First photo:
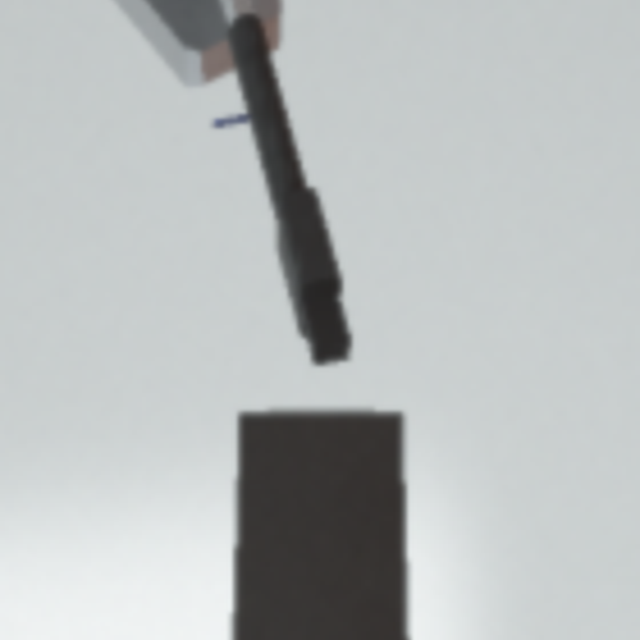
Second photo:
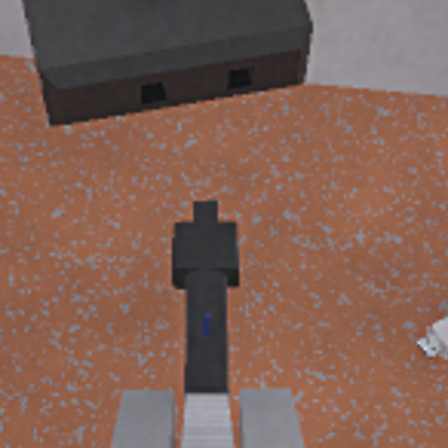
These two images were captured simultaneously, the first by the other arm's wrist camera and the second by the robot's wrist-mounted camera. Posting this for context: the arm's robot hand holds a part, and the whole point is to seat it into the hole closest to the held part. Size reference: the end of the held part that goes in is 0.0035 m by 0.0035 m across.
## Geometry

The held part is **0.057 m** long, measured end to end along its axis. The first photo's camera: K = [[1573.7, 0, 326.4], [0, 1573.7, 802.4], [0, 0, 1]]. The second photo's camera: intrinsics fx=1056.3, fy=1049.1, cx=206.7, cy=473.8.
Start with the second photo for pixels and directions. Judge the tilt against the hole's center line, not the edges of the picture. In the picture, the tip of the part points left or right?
right

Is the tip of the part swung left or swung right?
It's swung right.

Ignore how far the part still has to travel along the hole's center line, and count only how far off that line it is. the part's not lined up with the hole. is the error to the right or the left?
to the right

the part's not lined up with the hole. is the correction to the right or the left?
to the left

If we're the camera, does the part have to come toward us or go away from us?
toward us

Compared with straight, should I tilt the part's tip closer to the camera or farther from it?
Closer to the camera.

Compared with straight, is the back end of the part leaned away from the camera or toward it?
Toward the camera
